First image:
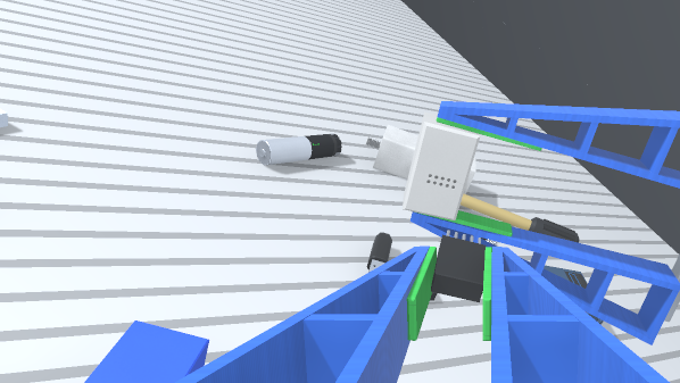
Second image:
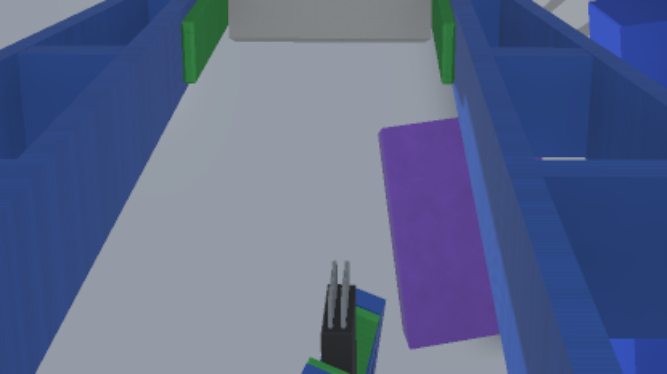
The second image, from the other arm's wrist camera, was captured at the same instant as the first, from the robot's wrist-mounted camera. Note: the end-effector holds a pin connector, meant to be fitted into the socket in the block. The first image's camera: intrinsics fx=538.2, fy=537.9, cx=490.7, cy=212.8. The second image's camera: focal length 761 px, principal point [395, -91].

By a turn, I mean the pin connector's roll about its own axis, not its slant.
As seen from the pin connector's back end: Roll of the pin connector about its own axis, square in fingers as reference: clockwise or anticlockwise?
clockwise

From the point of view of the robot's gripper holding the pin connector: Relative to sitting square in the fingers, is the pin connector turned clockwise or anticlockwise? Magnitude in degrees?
clockwise, 15 degrees
